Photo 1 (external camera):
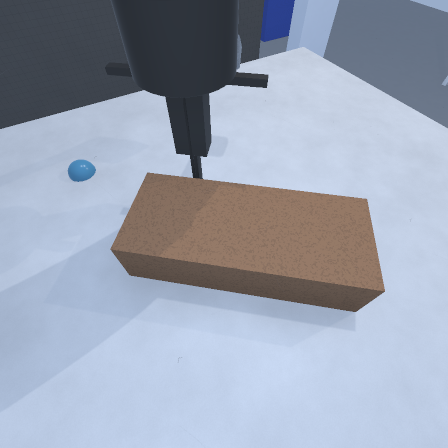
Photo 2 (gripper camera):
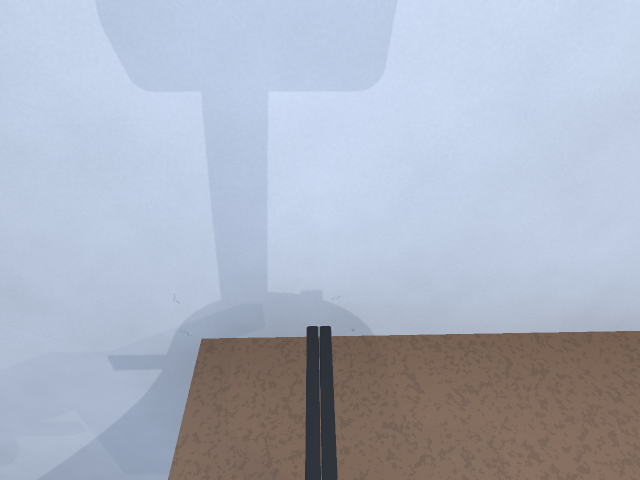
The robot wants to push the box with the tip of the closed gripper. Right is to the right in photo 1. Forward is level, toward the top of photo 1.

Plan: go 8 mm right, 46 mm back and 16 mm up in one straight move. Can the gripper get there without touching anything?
No.
